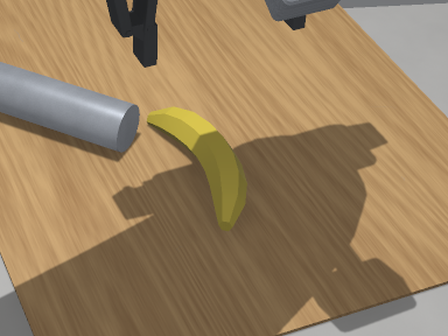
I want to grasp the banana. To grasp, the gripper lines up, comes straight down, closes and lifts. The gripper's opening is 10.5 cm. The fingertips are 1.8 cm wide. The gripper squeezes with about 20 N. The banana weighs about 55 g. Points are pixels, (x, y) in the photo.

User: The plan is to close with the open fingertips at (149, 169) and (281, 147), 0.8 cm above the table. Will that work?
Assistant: Yes
